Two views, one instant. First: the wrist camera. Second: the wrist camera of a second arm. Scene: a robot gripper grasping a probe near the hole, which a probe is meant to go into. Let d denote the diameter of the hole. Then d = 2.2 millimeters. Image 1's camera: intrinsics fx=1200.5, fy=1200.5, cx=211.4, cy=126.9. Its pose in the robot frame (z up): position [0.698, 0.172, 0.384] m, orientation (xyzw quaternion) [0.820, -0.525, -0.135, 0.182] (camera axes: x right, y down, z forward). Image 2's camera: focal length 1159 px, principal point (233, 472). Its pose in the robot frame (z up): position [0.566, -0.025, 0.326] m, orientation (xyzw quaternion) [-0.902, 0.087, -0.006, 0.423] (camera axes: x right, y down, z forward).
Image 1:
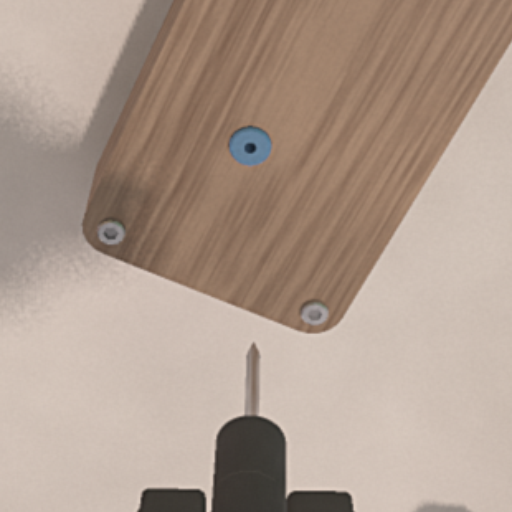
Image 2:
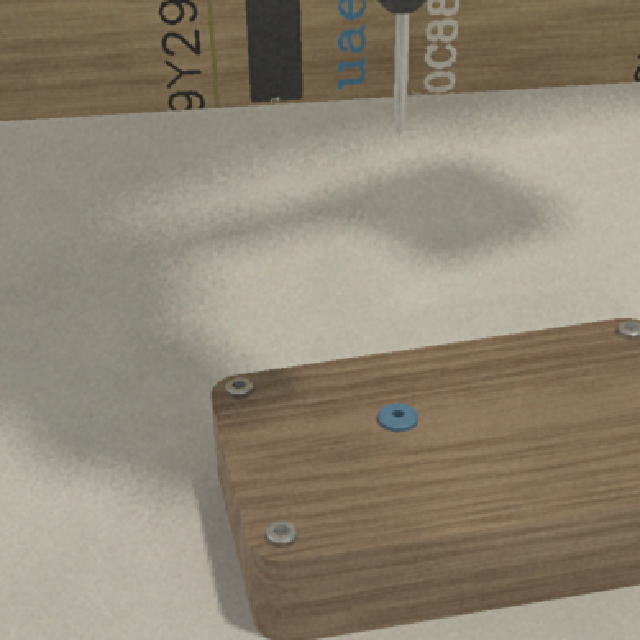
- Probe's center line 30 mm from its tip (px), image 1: (249, 504)
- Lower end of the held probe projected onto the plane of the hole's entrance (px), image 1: (253, 159)
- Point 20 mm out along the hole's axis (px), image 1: (250, 206)
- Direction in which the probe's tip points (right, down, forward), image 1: [0.05, -0.43, 0.90]
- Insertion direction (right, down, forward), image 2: [0.06, 0.76, 0.64]
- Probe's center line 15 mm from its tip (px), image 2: (402, 30)
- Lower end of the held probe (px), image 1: (253, 342)
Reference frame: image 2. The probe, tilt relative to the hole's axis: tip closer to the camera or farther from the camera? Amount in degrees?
Closer, 1.1 deg
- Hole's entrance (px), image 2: (398, 413)
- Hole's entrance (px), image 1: (250, 148)
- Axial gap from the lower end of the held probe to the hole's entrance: 53 mm
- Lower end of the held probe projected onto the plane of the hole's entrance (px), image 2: (390, 420)
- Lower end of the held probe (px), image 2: (399, 134)
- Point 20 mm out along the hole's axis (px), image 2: (401, 317)
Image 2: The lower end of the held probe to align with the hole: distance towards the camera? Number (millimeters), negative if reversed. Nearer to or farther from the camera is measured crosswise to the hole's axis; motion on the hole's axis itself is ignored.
-2
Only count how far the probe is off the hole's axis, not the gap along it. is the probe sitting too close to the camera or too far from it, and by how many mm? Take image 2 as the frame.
too close to the camera, 2 mm
